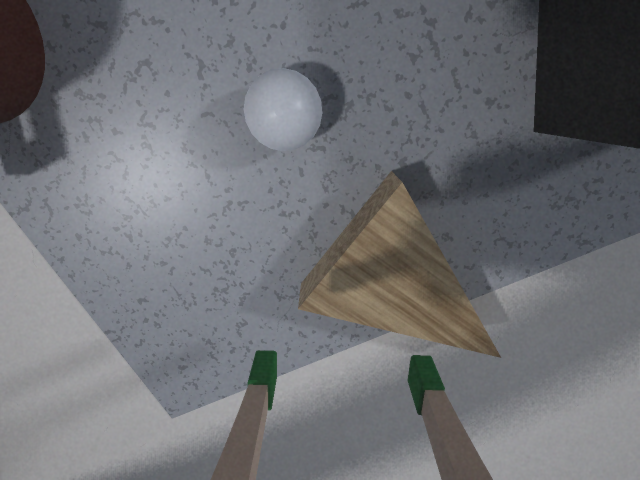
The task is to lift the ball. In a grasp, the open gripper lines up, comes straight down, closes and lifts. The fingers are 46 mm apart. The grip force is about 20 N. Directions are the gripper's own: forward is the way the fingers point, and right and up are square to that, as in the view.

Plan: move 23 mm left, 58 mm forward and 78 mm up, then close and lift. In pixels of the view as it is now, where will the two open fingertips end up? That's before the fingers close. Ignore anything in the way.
(235, 118) and (345, 122)

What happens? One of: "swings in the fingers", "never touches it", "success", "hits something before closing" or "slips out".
success

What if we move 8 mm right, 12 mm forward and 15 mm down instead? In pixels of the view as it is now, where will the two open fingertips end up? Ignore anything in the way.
(302, 376) and (419, 380)

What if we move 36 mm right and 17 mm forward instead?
(372, 338) and (490, 342)

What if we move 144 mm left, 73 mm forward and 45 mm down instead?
(40, 337) and (121, 339)

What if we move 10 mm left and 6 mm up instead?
(247, 349) and (381, 353)
